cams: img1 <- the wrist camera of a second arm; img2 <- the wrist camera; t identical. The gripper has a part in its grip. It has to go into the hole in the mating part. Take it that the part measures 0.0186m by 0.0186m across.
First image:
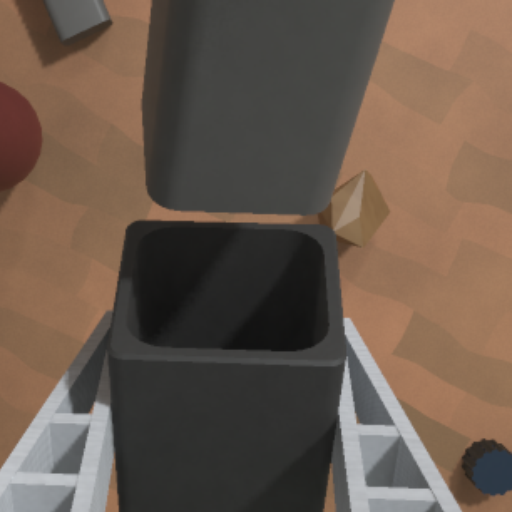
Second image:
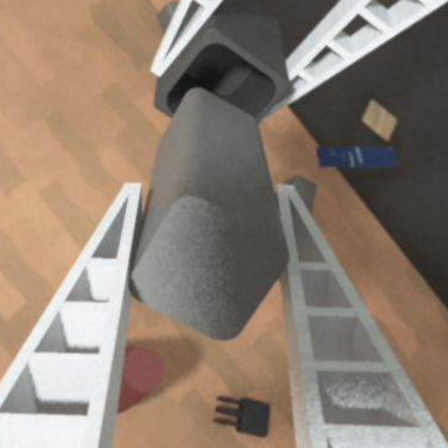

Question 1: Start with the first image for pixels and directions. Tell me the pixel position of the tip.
(233, 147)
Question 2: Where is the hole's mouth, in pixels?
(228, 284)
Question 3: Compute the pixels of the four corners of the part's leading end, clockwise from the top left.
(140, 84), (310, 92), (335, 216), (147, 210)
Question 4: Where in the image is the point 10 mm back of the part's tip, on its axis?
(250, 66)
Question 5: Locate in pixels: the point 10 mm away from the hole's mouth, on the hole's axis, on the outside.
(231, 206)
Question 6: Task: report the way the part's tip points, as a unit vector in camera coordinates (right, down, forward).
[-0.10, 0.56, 0.82]
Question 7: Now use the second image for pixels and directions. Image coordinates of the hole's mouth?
(220, 95)
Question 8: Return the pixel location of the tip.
(207, 138)
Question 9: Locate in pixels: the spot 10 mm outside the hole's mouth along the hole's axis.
(220, 114)
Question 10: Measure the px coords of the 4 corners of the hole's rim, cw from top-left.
(212, 35), (283, 86), (228, 149), (159, 104)
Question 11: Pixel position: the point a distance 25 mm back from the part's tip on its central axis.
(207, 172)
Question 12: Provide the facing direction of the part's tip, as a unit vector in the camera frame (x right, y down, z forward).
[0.07, -0.41, 0.91]
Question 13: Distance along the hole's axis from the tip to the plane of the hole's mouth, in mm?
13.9 mm
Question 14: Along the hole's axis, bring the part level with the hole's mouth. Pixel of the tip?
(208, 110)
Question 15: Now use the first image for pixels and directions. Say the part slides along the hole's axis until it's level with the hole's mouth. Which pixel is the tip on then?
(229, 257)
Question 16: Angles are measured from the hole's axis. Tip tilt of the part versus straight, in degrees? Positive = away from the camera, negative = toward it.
+10.6°
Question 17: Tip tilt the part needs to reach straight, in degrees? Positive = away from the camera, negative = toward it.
-10.6°
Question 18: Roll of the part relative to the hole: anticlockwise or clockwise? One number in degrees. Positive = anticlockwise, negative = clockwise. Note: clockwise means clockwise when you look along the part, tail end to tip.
+7.2
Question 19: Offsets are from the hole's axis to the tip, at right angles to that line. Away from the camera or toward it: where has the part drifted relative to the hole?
Away from it
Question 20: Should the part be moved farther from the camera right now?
No
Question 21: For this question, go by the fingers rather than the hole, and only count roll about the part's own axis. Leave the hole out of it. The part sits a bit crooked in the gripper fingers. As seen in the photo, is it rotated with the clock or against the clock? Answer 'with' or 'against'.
with
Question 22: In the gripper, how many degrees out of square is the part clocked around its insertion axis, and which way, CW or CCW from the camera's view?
29.0° CW
